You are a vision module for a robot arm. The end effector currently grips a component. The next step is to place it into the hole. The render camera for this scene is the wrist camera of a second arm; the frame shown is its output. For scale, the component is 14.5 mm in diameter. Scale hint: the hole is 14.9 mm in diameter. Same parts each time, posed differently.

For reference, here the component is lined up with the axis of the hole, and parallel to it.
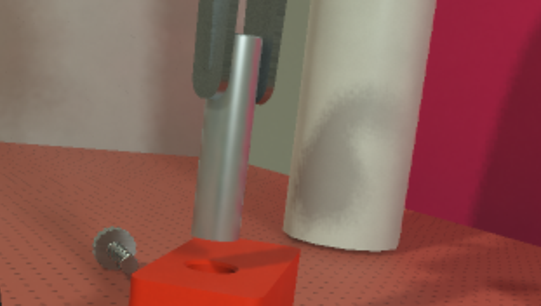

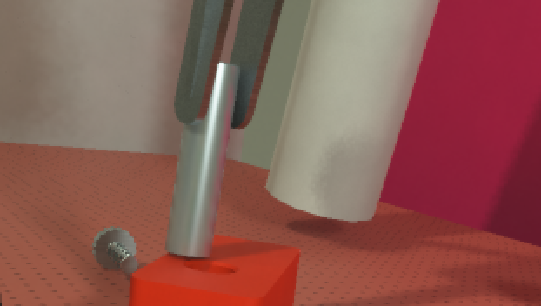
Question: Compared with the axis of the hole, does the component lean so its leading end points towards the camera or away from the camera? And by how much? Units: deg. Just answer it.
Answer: Towards, 4°

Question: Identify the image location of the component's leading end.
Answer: (187, 252)

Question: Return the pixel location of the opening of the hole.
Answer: (211, 266)

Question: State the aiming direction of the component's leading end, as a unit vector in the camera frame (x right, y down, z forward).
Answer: [-0.16, 0.98, 0.10]

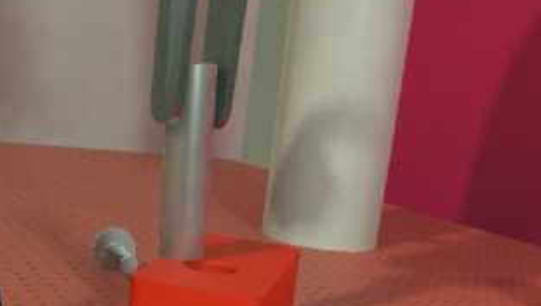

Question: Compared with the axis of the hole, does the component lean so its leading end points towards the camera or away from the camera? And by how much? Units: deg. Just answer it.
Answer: Away, 2°

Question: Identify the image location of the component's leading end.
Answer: (181, 254)

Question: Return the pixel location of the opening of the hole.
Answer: (211, 266)

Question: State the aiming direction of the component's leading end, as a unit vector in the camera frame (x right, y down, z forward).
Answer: [-0.08, 0.97, 0.21]

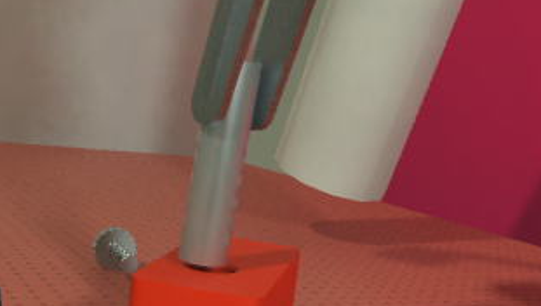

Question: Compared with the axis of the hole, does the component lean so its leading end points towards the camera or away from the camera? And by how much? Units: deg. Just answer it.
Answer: Away, 1°

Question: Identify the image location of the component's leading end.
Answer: (202, 259)

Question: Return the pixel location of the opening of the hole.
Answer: (211, 266)

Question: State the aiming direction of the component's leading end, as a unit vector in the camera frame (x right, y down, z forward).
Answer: [-0.18, 0.96, 0.20]

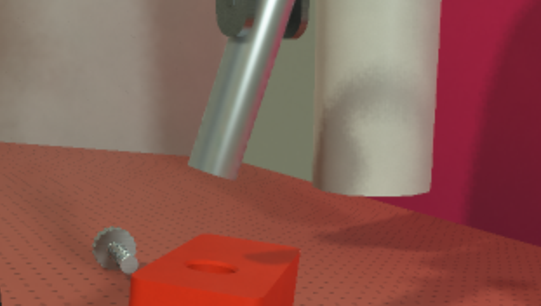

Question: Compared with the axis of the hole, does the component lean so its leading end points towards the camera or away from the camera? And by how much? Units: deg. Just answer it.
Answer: Towards, 3°

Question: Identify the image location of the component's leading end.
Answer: (211, 172)

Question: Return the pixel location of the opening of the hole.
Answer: (211, 266)

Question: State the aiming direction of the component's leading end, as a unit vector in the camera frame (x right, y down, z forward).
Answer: [-0.31, 0.94, 0.12]

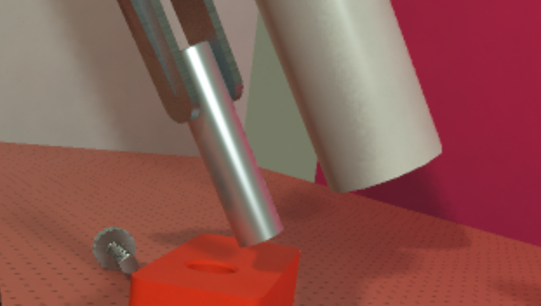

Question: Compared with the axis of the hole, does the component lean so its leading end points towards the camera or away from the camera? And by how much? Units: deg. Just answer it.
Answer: Away, 1°

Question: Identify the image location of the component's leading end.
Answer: (261, 237)

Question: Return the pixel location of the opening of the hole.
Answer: (211, 266)

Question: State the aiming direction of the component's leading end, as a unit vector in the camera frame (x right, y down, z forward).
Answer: [0.38, 0.91, 0.18]

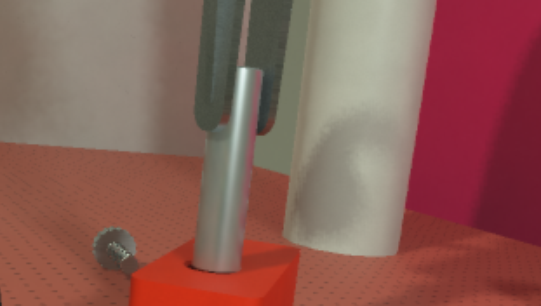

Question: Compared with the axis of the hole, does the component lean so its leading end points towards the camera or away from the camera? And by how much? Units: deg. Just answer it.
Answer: Towards, 2°

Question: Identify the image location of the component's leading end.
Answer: (216, 267)

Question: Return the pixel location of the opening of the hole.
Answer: (211, 266)

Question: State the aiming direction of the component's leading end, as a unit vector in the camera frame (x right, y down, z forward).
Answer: [-0.12, 0.98, 0.14]

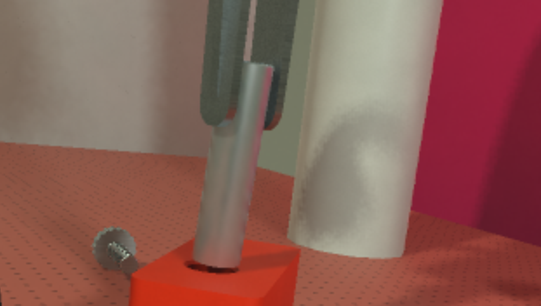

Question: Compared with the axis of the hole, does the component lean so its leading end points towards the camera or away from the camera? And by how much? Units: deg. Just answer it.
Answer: Away, 3°

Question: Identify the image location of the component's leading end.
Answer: (215, 260)

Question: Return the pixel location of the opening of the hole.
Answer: (211, 266)

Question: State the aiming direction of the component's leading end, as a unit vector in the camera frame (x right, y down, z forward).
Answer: [-0.17, 0.96, 0.24]
